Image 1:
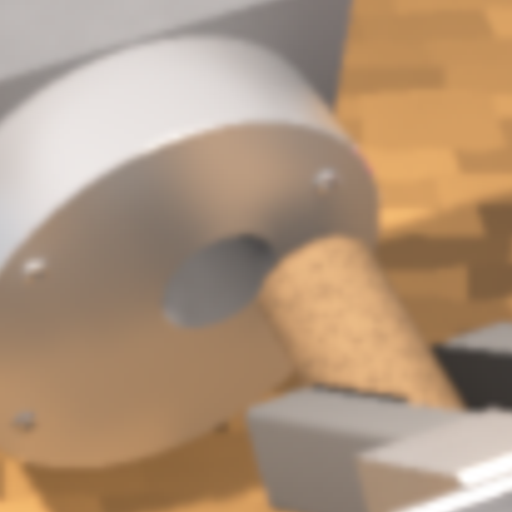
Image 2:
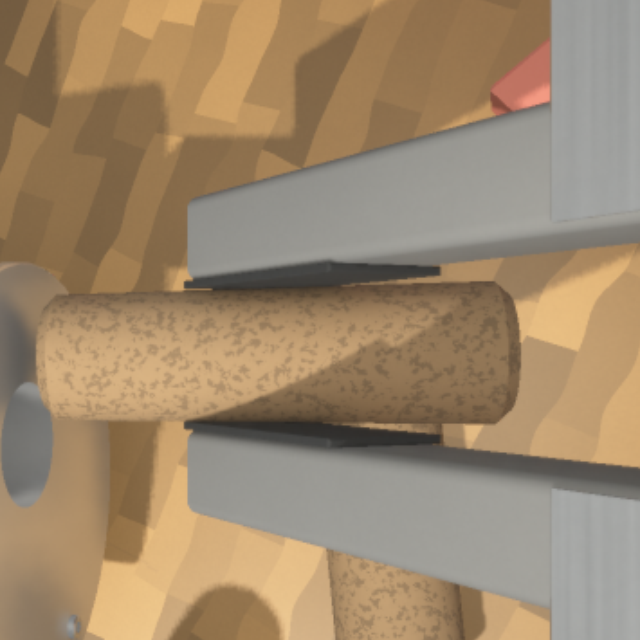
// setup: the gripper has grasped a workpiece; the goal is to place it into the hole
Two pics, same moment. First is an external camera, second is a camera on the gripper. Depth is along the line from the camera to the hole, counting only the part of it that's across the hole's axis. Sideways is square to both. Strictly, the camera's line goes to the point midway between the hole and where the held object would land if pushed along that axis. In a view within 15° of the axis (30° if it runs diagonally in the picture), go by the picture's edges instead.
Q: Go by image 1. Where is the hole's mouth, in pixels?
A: (219, 281)
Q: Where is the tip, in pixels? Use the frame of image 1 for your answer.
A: (308, 268)
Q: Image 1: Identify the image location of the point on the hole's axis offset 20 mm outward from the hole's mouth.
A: (271, 357)
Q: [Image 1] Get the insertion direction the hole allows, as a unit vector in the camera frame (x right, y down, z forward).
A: [-0.38, -0.71, 0.60]
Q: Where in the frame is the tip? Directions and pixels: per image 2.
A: (48, 357)
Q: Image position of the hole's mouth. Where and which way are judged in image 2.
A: (28, 444)
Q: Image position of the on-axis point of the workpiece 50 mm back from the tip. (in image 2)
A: (351, 354)
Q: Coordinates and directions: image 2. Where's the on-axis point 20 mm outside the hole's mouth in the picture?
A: (135, 450)
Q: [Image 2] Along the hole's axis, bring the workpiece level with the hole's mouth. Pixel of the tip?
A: (26, 357)
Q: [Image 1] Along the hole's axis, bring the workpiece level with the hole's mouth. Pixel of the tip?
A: (297, 253)
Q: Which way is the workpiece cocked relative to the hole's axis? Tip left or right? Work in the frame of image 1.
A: right
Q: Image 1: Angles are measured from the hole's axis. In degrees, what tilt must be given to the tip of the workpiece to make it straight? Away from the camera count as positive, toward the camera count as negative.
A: +10°
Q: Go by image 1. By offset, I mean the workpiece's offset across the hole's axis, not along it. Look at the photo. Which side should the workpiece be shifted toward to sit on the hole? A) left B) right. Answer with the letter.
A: A
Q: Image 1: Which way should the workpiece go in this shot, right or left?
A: It should go left.
